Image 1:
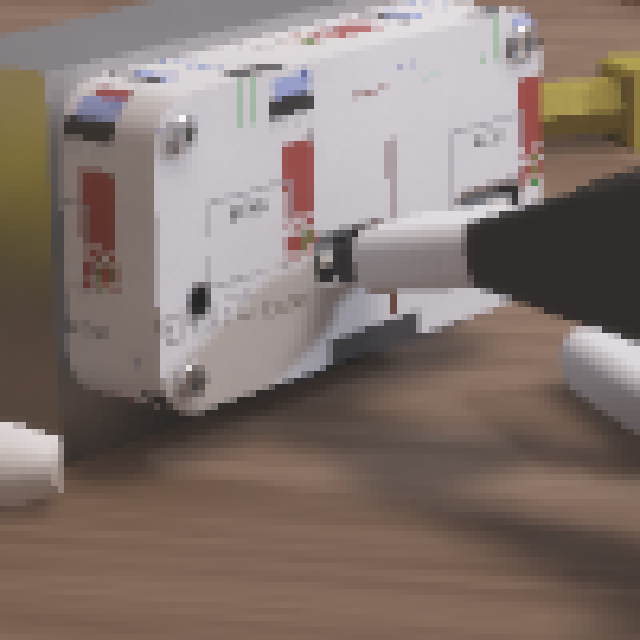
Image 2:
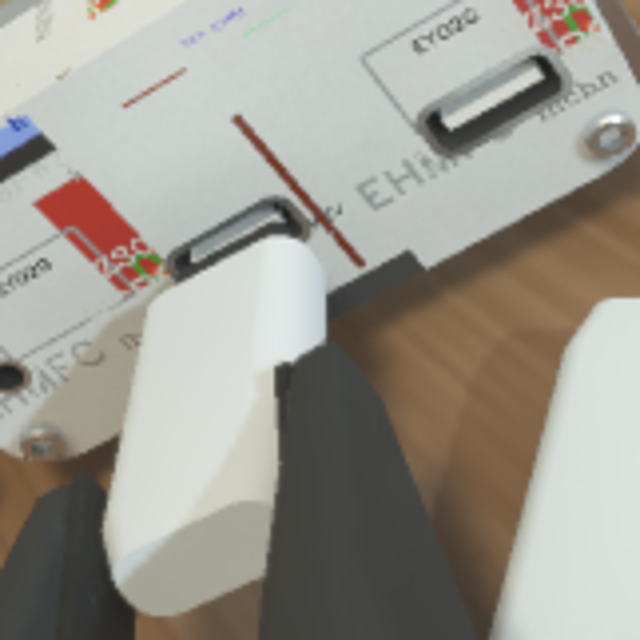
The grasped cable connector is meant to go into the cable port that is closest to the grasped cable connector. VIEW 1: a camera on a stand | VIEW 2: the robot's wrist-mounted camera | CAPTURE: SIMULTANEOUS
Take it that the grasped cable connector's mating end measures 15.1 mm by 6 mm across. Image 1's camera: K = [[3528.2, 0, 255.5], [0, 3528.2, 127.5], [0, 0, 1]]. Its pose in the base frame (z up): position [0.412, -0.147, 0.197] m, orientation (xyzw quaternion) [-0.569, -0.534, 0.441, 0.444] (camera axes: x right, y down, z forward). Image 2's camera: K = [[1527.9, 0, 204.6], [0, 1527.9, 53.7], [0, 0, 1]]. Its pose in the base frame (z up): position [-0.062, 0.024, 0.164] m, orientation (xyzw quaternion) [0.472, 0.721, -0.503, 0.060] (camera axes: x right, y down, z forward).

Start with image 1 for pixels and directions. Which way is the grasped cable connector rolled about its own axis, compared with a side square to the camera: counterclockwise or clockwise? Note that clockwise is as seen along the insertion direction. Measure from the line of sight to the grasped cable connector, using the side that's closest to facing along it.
Counterclockwise
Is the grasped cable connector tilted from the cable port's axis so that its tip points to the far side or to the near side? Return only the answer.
Far side
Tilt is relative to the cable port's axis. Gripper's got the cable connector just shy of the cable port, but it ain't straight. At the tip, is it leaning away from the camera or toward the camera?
Away
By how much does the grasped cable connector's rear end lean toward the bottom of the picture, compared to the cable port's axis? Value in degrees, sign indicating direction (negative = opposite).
-11
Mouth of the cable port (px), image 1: (350, 253)
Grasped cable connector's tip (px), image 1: (365, 254)
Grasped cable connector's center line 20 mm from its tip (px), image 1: (461, 248)
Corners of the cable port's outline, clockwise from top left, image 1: (316, 243), (382, 222), (382, 263), (317, 284)
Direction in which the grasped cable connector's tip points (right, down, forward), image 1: [-0.70, 0.08, 0.71]
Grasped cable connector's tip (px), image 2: (239, 263)
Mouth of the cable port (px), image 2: (238, 247)
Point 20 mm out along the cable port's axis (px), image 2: (253, 368)
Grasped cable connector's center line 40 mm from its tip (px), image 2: (212, 494)
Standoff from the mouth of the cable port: 3 mm
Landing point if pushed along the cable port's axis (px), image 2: (237, 245)
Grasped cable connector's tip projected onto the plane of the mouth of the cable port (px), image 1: (350, 251)
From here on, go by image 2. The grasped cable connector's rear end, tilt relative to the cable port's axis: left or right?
Left
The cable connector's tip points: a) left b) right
b
